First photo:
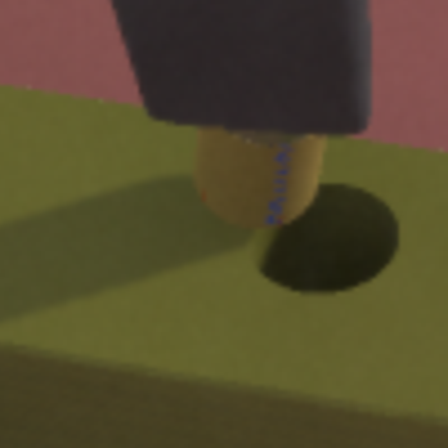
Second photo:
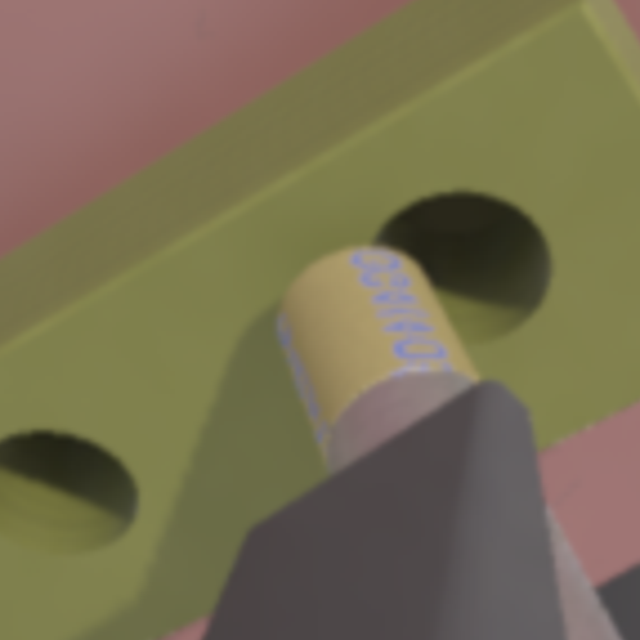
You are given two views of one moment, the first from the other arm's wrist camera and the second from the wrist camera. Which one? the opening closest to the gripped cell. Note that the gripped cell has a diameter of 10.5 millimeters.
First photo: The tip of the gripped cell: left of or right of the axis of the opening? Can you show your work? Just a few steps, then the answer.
Tip at (255, 177), opening at (323, 237)
Gap along the axis ≈ 2.8 mm
Pushed straight in, it lands at (257, 200)
Its miss has a component of 61.4 px left
Scale that way ≈ 11.82 px/mm
Offset = 61.4 / 11.82 = 5.2 mm
Answer: Left

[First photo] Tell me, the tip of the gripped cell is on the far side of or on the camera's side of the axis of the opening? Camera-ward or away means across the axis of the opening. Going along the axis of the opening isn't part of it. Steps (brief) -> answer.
The first photo: tip at (255, 177), opening at (323, 237)
The second photo: tip at (353, 309), opening at (459, 271)
Let g be the gap along the axis, d the offset away from the first photo's camera, and s the offset to the right in the first photo
s ≈ -5.2 mm
In the first photo it looks 5.5 mm out along the axis: 0.7 g + 0.72 d + 0.01 s = 5.5
In the second photo it looks 2.1 mm out along the axis: 0.55 g - 0.54 d - 0.64 s = 2.1
Solving: g = 2.7 mm, d = 5.1 mm
Answer: Far side

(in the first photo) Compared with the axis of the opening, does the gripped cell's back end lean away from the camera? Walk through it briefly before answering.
Tip at (255, 177)
10 mm back along its center line: (265, 112)
If it were straight, that would be at (244, 89)
The difference has a component of 21.0 px towards the camera
At about 8.54 px/mm, that's 21.0 / 8.54 = 2.5 mm
Its back end leans asin(2.5 / 10) = 14° that way, so its tip points away from the camera
Answer: No
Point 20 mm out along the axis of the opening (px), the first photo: (306, 59)
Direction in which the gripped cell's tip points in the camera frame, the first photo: [-0.10, 0.37, 0.92]
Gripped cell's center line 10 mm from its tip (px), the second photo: (395, 402)
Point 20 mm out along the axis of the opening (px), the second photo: (472, 468)
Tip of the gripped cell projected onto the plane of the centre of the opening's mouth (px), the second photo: (354, 286)

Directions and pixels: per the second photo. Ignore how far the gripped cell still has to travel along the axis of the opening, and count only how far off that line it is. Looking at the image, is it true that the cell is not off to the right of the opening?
Yes

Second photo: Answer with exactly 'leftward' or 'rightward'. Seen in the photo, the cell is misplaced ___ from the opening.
leftward
